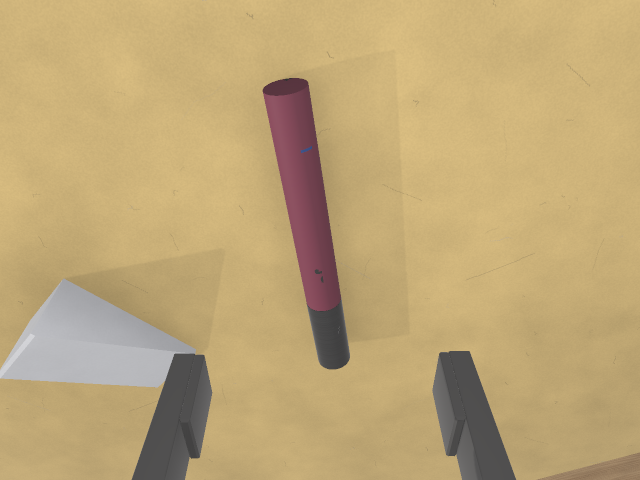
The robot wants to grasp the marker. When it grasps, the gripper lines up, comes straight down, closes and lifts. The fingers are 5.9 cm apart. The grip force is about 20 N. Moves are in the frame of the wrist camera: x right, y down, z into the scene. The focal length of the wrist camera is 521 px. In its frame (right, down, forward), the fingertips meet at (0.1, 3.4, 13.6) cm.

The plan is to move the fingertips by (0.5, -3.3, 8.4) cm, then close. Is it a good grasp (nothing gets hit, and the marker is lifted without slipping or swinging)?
Yes

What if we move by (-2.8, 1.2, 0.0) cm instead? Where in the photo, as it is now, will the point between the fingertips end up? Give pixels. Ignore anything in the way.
(216, 417)

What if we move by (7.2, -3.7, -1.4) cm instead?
(631, 229)

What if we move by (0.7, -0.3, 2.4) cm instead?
(345, 341)

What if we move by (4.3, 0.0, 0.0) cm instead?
(488, 372)
